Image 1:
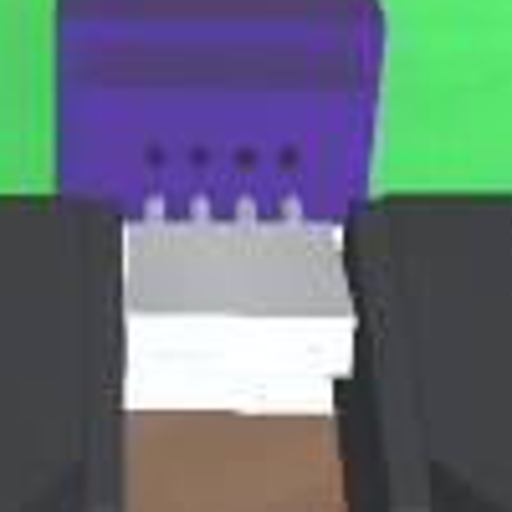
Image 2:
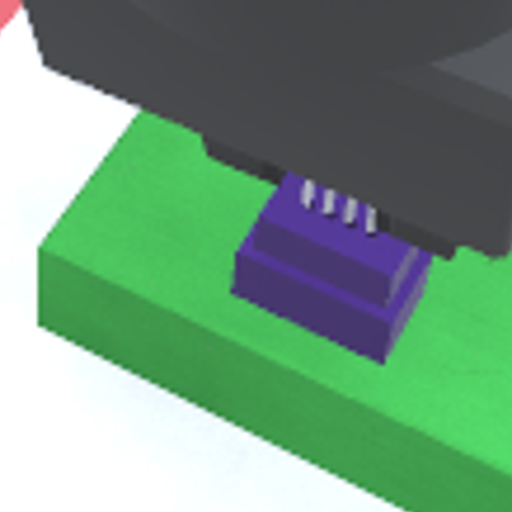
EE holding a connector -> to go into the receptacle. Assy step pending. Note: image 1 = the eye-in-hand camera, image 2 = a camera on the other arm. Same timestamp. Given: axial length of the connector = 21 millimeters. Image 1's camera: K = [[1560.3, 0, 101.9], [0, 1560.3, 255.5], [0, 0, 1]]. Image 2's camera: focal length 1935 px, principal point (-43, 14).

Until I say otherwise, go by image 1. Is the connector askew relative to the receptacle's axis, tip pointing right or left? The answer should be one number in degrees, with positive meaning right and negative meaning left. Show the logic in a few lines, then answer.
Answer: Tip at (222, 205)
20 mm back along its center line: (237, 337)
If it were straight, that would be at (240, 356)
The difference has a component of 1.1 px left
At about 15.12 px/mm, that's 1.1 / 15.12 = 0.1 mm
Its back end leans asin(0.1 / 20) = 0° that way
Answer: 0
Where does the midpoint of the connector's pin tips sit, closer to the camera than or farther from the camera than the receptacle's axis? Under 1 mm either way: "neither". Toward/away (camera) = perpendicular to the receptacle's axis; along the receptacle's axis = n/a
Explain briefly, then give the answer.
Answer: Image 1: tip at (222, 205), receptacle at (221, 158)
Image 2: tip at (337, 215), receptacle at (341, 219)
Let g be the gap along the axis, d the offset away from image 1's camera, and s the offset to the right in image 1
s ≈ -0.3 mm
In image 1 it looks 3.6 mm out along the axis: 0.48 g + 0.88 d = 3.6
In image 2 it looks 0.4 mm out along the axis: 0.64 g - 0.77 d - 0.1 s = 0.4
Solving: g = 3.3 mm, d = 2.3 mm
Answer: Farther
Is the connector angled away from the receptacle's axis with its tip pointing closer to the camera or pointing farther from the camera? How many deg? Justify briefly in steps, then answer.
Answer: Tip at (222, 205)
20 mm back along its center line: (237, 337)
If it were straight, that would be at (240, 356)
The difference has a component of 19.3 px closer to the camera
At about 12.26 px/mm, that's 19.3 / 12.26 = 1.6 mm
Its back end leans asin(1.6 / 20) = 5° that way, so its tip points farther from the camera
Answer: Farther, 5°
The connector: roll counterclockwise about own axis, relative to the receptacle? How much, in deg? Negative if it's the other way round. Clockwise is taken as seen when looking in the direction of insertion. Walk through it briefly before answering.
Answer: Across its tip, its midline runs from (147, 205) to (298, 205)
Matched to the receptacle, that would run from (147, 203) to (298, 206)
So it's rolled about 1° counterclockwise
Answer: 1
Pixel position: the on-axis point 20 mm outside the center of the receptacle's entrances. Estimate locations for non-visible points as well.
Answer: (238, 300)
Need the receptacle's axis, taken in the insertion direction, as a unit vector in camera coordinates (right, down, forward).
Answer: [0.01, -0.53, 0.85]
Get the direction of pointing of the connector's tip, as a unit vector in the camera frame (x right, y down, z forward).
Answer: [0.02, -0.46, 0.89]
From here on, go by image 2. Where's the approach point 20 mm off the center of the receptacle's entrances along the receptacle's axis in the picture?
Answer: (357, 133)
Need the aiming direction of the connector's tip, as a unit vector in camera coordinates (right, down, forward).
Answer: [-0.01, 0.75, 0.66]
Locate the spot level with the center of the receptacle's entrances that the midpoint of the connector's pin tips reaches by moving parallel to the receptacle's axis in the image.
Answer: (335, 229)
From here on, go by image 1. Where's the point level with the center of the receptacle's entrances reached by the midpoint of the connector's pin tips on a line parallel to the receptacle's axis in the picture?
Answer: (220, 183)
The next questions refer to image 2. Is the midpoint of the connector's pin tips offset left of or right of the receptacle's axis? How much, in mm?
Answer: Left, 0.6 mm
